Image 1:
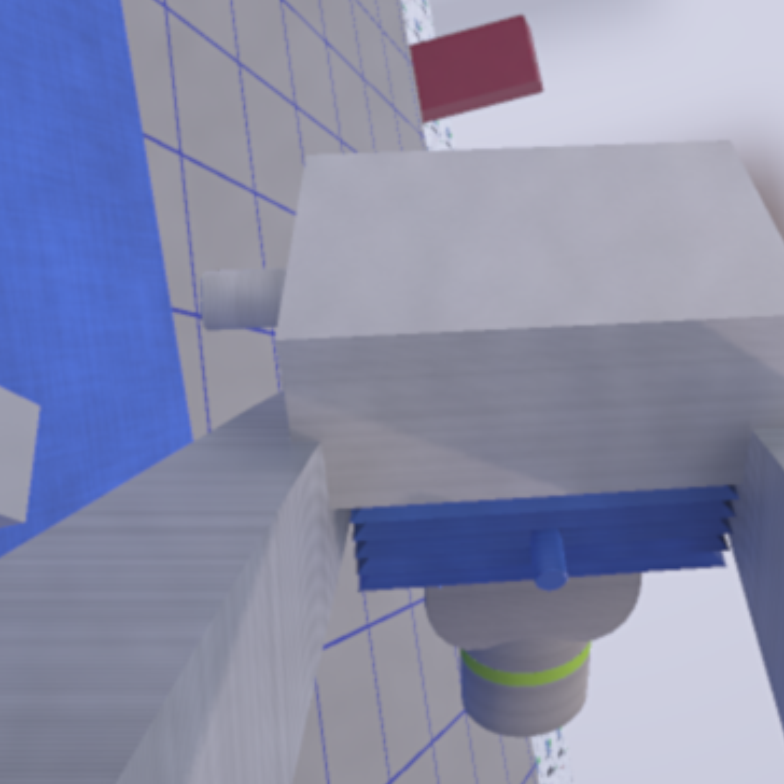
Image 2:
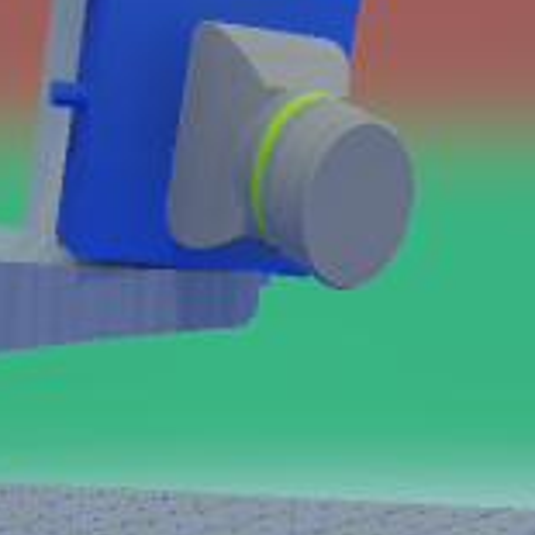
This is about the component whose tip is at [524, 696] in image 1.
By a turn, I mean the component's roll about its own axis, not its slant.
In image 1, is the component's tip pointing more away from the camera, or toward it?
away
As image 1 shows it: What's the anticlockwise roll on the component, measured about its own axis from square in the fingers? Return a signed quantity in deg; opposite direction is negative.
5
